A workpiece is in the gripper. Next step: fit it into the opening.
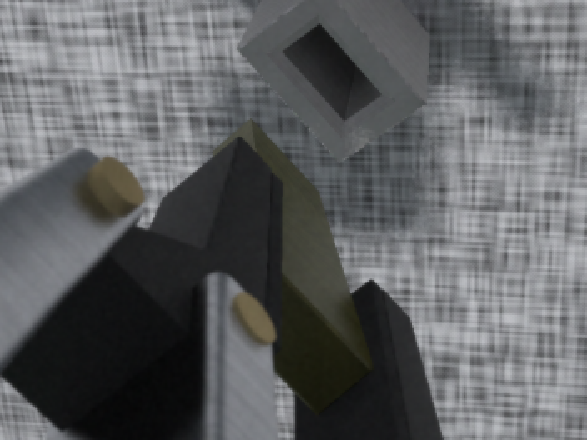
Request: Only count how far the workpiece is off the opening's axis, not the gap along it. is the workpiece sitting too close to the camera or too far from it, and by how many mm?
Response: too far from the camera, 8.6 mm

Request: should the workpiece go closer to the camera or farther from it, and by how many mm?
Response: closer to the camera, 8.6 mm

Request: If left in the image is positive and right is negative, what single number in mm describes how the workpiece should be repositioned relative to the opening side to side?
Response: -6.0 mm

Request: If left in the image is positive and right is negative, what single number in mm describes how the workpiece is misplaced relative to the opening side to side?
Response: +6.0 mm

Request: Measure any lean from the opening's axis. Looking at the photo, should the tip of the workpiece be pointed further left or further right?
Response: It should be pointed further right.

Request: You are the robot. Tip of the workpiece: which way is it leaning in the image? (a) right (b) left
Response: b

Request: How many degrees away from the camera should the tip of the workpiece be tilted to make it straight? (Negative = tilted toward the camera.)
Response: -15°

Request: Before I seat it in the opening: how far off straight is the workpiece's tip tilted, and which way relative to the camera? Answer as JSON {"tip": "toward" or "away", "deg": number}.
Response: {"tip": "away", "deg": 15}
